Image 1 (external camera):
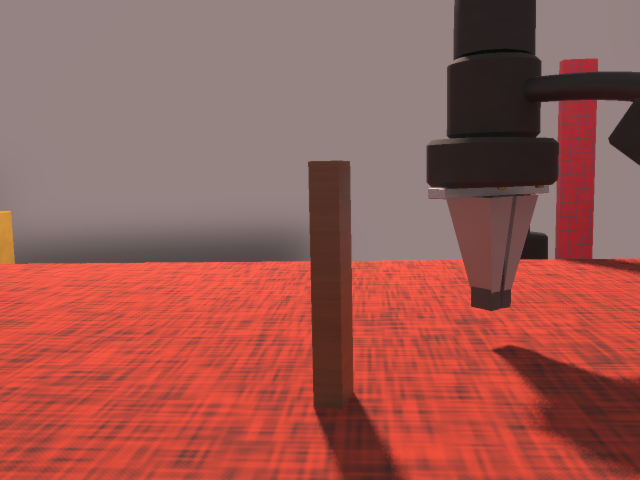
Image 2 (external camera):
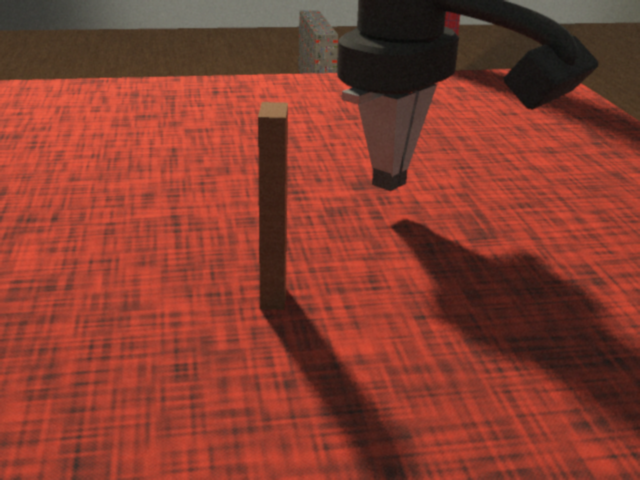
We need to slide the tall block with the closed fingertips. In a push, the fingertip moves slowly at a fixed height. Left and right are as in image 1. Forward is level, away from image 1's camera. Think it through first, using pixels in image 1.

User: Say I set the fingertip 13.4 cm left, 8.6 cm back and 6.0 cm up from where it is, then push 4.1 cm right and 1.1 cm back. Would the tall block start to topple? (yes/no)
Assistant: Center of mass: (332, 282)
Path: (255, 227) to (343, 227)
The push is 8.0 cm up, and the edge of the base is 0.7 cm past the center of mass.
Tipping takes table friction over about 0.1, and most tables have more.
Answer: yes
